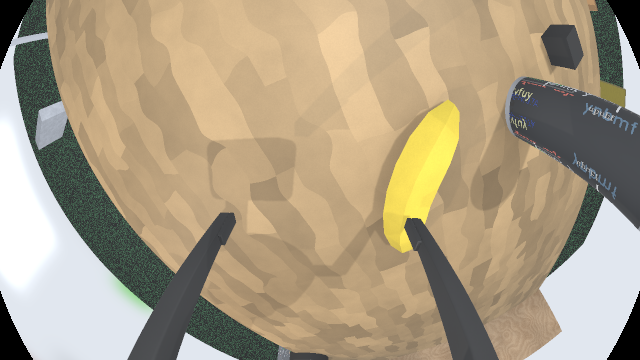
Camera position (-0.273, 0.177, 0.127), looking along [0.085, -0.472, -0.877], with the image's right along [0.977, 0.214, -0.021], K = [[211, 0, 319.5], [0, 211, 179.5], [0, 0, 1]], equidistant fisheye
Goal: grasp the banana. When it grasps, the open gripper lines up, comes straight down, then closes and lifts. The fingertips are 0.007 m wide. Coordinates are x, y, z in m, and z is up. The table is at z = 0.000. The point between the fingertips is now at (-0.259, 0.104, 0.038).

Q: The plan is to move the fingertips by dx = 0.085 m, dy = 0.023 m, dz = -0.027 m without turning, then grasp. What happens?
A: It's held firmly, and lifts cleanly.

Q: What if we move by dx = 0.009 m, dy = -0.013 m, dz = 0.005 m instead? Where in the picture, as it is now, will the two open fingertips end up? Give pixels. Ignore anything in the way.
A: (248, 241) and (411, 245)

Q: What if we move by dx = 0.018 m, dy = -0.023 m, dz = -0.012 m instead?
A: (267, 238) and (408, 240)

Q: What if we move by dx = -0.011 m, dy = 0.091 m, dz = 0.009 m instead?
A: (216, 40) and (462, 54)

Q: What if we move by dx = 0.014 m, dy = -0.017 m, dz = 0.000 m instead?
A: (257, 242) and (411, 245)

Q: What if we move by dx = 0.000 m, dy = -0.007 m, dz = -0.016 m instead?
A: (243, 209) and (393, 214)

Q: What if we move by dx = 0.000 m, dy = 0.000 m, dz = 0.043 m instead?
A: (206, 276) and (430, 283)
